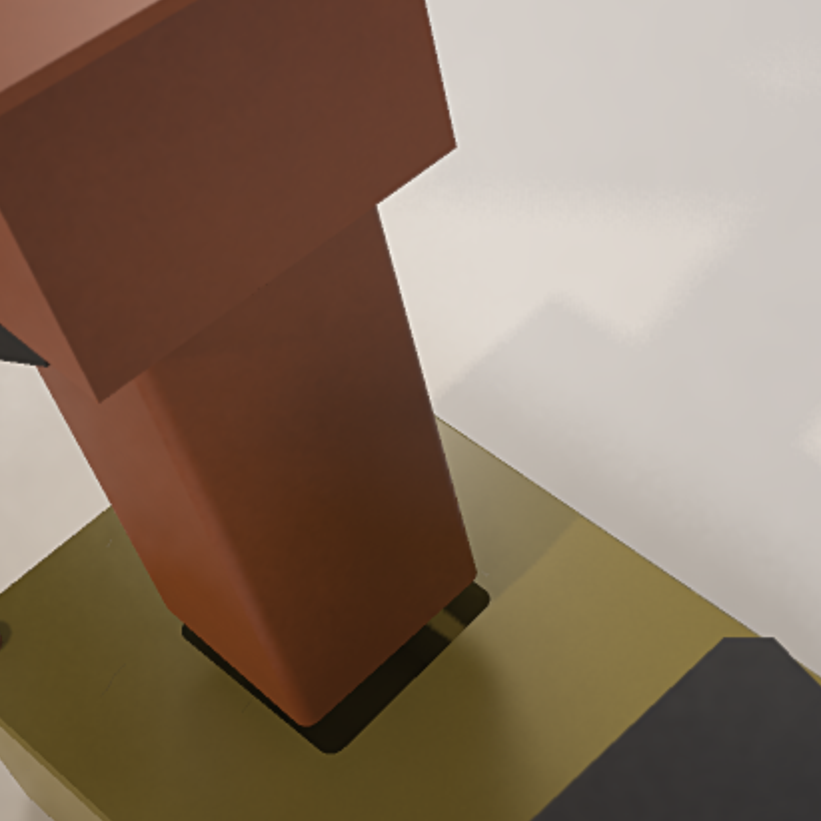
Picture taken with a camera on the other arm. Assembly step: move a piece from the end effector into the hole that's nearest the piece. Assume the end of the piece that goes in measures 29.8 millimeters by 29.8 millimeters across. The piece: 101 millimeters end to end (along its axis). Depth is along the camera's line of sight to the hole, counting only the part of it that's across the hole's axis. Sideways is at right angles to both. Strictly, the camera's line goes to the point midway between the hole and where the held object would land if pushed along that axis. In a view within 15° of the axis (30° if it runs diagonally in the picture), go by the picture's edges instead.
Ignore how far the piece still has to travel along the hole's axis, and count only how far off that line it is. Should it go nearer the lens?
No

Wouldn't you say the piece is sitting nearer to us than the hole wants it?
Yes

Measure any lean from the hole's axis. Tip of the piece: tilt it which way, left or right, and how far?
2° to the left

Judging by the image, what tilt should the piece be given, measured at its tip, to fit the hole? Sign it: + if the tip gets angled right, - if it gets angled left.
-2°

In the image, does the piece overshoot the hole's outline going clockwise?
Yes.

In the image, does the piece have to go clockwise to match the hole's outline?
No.

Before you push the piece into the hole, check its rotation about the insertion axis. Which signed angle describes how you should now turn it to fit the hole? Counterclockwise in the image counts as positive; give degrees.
+2°

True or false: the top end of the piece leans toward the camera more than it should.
False

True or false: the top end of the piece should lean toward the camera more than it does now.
True

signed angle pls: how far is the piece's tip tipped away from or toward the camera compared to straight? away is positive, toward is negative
-3°

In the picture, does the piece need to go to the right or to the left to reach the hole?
It needs to go to the right.

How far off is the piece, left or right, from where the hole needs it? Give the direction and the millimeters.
0.8 mm left
